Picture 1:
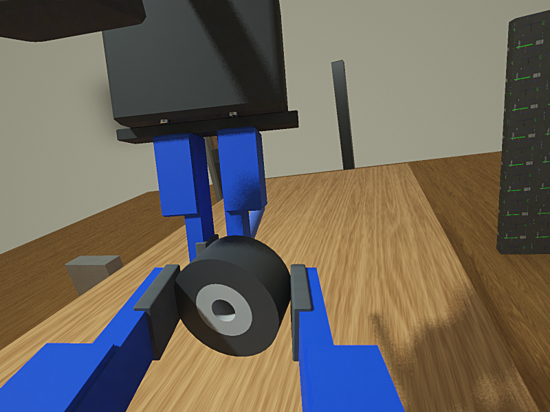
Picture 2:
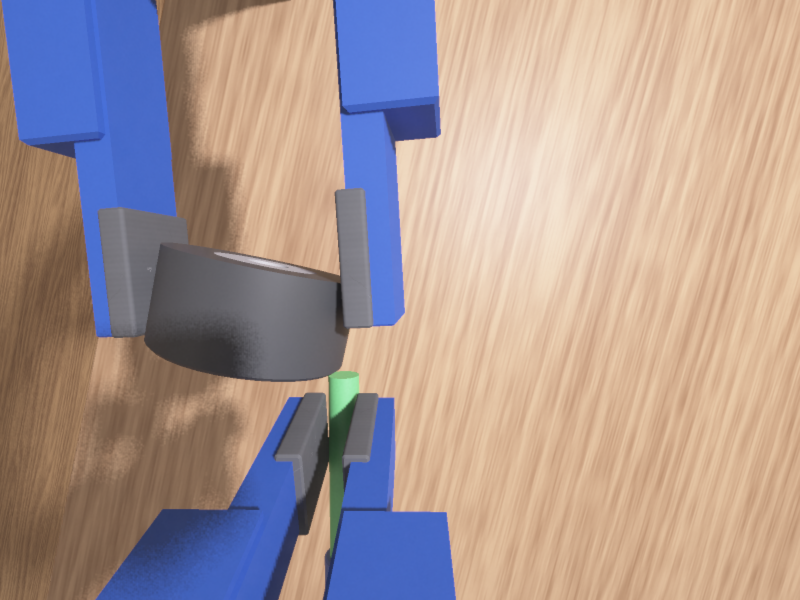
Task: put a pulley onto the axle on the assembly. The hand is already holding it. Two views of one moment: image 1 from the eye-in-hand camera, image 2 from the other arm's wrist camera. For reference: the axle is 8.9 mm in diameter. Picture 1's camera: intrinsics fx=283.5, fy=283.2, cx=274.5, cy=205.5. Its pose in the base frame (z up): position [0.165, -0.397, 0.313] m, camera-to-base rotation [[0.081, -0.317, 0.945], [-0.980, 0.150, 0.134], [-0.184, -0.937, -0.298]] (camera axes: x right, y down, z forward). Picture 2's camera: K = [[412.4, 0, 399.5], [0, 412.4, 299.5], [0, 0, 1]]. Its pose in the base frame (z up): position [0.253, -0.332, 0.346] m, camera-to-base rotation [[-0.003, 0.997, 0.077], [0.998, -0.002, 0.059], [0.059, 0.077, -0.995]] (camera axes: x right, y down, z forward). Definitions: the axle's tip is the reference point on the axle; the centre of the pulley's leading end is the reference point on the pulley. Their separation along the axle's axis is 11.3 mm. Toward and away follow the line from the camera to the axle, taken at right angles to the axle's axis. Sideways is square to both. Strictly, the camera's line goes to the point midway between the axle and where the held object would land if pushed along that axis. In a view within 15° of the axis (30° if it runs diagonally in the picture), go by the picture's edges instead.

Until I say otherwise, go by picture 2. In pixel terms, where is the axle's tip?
[343, 374]

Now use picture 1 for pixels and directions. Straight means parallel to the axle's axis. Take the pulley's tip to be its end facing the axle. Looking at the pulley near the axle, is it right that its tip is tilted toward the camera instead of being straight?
Yes

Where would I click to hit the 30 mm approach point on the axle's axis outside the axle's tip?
[199, 351]

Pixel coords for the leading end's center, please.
[245, 279]

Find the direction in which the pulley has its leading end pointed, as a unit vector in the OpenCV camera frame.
[0.29, -0.32, 0.90]

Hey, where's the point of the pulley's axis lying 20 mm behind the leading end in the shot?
[224, 308]

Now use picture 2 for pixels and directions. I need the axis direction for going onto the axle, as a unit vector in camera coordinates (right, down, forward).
[0.00, 1.00, 0.08]

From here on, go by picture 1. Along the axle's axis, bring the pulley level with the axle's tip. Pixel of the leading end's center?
[249, 266]

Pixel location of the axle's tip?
[218, 304]

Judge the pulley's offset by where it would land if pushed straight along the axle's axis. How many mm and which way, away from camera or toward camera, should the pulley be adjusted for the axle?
27.3 mm away from the camera.

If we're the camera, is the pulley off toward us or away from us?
toward us

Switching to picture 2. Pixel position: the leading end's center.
[250, 350]

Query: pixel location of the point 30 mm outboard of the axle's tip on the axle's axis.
[342, 271]

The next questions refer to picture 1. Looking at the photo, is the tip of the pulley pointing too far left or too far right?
It's pointing too far right.

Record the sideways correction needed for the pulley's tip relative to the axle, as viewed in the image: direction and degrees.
Left, 11°

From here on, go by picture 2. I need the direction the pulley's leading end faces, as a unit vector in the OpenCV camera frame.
[-0.22, 0.97, 0.08]

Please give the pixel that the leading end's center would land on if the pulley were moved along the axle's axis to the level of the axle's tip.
[251, 397]

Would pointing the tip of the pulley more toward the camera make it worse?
No

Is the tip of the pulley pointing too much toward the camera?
No
